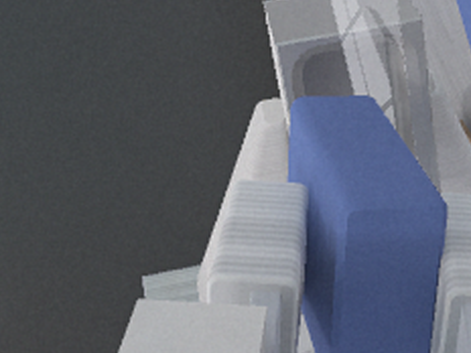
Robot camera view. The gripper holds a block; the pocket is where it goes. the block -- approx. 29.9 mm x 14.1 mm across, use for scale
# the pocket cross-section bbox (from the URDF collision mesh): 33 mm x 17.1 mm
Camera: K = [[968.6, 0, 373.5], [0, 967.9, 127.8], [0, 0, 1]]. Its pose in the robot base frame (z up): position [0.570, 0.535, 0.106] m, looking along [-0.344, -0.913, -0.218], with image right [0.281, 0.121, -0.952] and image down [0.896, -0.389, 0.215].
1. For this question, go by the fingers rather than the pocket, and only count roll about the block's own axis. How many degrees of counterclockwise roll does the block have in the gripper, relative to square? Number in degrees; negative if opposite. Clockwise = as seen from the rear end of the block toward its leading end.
0

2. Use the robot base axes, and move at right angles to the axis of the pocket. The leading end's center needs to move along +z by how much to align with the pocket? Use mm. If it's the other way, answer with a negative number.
-7

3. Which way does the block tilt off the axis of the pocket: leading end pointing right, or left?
left

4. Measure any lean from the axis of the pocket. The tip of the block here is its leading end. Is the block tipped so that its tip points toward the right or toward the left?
Its tip points toward the left.

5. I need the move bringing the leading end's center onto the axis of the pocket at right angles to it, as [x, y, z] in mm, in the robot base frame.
[-1.3, 2.7, -7.4]

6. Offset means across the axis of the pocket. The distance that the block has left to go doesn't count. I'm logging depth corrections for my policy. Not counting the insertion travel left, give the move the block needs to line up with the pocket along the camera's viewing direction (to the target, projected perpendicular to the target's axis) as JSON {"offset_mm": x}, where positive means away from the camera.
{"offset_mm": -1}

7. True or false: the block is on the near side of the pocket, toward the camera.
False

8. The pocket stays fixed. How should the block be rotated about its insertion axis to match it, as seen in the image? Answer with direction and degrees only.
counterclockwise 12 degrees

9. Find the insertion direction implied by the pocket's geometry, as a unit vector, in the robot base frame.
[-0.73, -0.68, -0.11]

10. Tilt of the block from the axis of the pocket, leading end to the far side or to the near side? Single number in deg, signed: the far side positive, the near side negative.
1
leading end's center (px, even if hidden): (329,179)
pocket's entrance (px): (365,141)
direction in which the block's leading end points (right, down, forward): [-0.24, -0.37, 0.90]
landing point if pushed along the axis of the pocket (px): (324,163)
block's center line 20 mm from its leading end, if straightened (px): (347,242)
